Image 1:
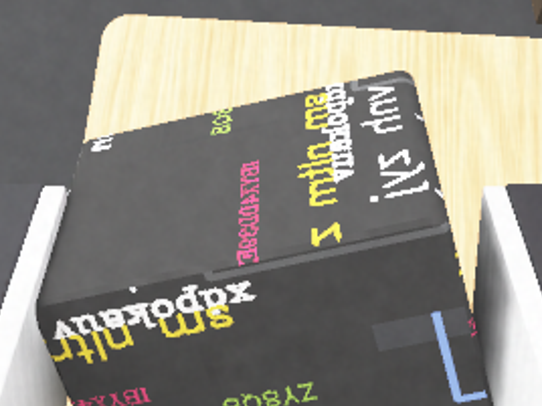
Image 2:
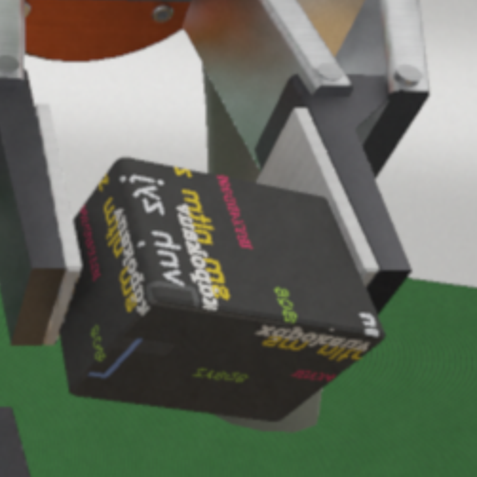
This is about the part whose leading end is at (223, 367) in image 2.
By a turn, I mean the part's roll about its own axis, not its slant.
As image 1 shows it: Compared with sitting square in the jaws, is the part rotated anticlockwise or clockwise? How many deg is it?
Anticlockwise, 14 degrees
